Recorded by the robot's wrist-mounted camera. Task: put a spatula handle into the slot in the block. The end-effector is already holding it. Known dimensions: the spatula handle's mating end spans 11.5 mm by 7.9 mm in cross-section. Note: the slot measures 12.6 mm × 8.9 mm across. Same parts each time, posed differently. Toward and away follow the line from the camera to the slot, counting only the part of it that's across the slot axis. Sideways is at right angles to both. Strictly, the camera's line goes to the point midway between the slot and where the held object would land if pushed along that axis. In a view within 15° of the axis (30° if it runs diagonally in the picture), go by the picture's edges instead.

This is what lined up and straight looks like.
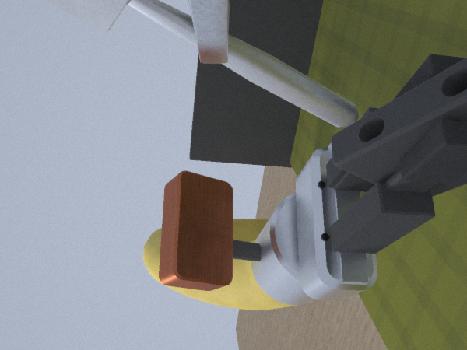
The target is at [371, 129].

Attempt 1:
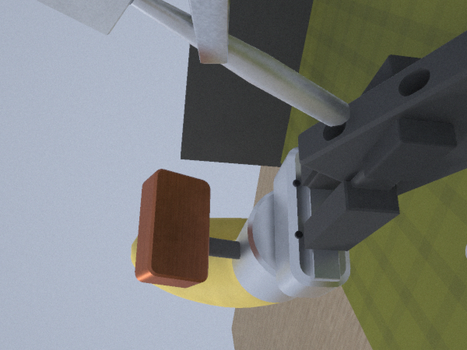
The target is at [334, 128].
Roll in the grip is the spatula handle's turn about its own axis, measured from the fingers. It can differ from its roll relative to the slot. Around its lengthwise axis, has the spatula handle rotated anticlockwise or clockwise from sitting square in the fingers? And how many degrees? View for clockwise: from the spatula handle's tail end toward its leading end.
Anticlockwise, 9 degrees
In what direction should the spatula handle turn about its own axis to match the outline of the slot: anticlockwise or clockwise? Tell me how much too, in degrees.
Clockwise, 8 degrees
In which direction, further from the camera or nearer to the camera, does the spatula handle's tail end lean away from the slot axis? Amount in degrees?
Nearer, 4 degrees
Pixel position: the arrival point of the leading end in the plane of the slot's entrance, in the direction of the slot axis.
[347, 120]

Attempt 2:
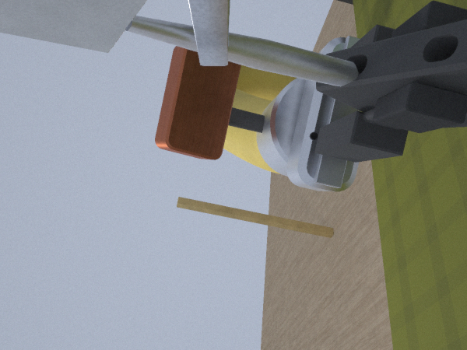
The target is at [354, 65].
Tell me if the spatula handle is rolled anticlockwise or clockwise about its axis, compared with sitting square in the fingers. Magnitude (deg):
Clockwise, 7 degrees
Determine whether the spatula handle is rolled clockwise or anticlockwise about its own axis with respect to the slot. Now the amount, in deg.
Anticlockwise, 19 degrees
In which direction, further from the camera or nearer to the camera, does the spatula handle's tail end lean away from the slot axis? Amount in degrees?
Nearer, 8 degrees
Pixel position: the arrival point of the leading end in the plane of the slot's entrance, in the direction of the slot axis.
[353, 76]

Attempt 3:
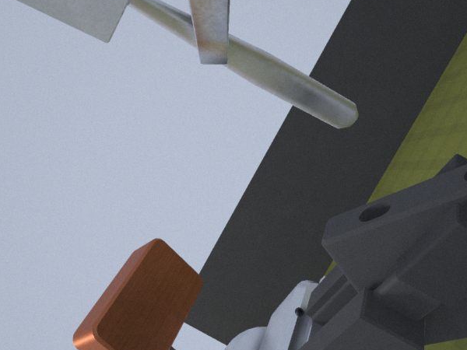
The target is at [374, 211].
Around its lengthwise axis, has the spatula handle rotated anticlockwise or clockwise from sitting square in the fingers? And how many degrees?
Anticlockwise, 24 degrees
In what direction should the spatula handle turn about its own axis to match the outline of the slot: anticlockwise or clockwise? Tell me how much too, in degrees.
Clockwise, 16 degrees
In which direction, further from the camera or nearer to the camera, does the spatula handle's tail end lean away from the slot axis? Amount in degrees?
Nearer, 27 degrees
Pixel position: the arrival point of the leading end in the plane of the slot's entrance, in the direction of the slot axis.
[380, 164]

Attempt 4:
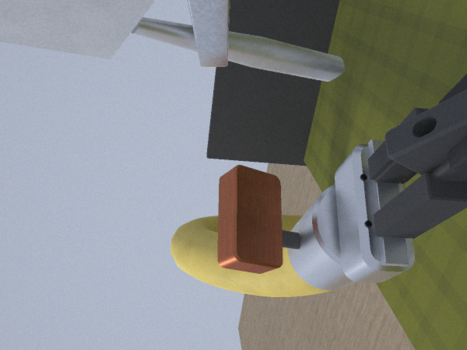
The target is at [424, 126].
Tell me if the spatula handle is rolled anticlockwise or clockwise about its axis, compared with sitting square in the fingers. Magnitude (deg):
0 degrees
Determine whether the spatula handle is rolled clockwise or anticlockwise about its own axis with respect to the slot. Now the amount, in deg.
0 degrees
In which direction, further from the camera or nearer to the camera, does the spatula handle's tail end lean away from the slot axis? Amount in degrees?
Nearer, 17 degrees
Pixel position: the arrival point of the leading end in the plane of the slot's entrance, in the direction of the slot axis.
[419, 121]

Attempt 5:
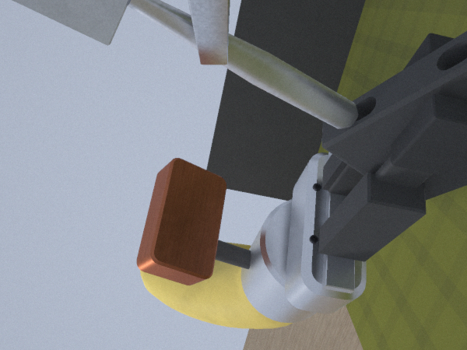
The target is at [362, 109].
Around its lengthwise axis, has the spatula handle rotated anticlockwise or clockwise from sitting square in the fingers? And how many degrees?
Anticlockwise, 32 degrees
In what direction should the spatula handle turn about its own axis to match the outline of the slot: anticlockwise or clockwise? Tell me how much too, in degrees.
Clockwise, 32 degrees
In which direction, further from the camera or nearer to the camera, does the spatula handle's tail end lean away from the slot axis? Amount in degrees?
Nearer, 7 degrees
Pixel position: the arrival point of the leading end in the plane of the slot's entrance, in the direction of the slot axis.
[352, 119]

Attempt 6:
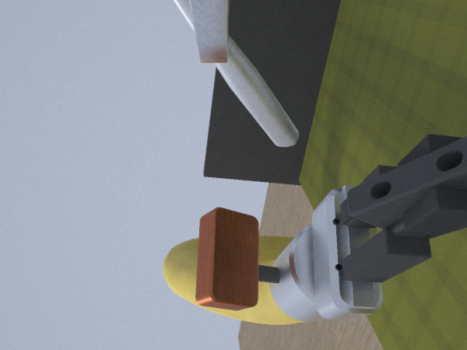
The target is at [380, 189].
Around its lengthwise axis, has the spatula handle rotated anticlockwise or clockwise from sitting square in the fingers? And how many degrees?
0 degrees
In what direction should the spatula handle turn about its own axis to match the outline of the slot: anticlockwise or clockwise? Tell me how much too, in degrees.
0 degrees
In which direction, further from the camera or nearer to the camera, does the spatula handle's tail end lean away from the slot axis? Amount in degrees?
Nearer, 22 degrees
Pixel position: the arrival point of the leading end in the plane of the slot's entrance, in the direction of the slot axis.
[381, 186]

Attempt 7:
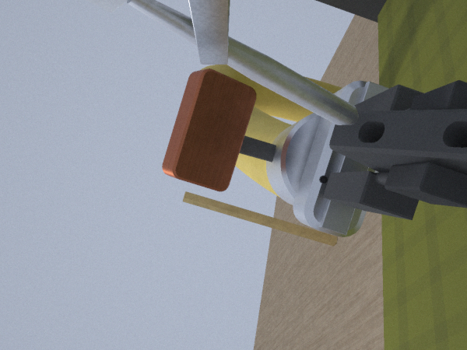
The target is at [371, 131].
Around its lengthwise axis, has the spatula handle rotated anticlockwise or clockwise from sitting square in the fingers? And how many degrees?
Clockwise, 27 degrees
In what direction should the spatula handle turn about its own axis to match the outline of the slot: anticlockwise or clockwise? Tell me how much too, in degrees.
Clockwise, 3 degrees
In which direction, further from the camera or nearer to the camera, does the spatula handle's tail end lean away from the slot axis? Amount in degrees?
0 degrees
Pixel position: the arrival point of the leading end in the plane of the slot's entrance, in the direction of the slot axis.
[359, 123]
